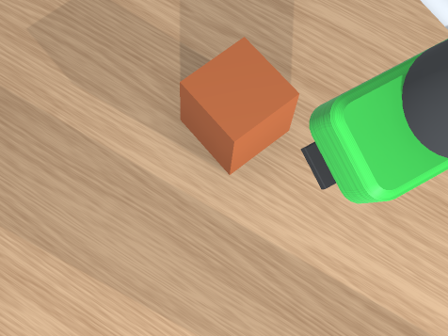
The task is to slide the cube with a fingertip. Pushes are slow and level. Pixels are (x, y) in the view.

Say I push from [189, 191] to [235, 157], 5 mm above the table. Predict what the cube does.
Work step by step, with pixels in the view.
In the view, it goes mostly right.
The center of mass is at [236, 107]. Projected to the push's height, it's at [234, 122].
The push's line passes below the center of mass.
Pushing right, below the center of mass, turns it counterclockwise.
Answer: It slides, and turns counterclockwise by about 20° (seen from above).
